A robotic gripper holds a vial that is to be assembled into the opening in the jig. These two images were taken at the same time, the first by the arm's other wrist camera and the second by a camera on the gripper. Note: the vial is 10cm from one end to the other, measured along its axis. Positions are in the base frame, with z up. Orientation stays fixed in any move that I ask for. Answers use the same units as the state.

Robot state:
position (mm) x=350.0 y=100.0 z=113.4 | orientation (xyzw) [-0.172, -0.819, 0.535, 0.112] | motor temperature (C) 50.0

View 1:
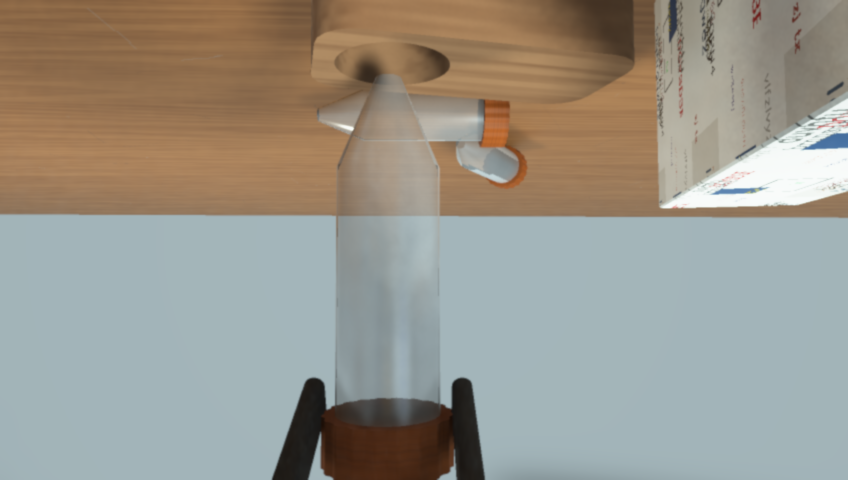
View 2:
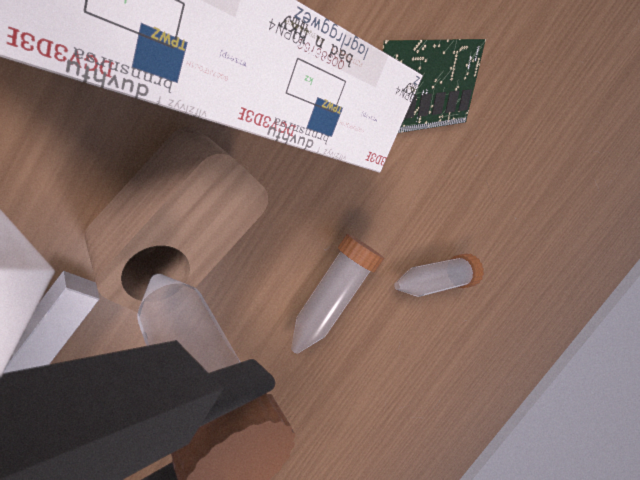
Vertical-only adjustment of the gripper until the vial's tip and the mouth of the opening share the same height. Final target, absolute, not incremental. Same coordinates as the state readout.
x=350.0 y=100.0 z=110.1
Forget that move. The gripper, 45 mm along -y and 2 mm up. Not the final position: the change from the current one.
x=0.0 y=-45.0 z=2.0
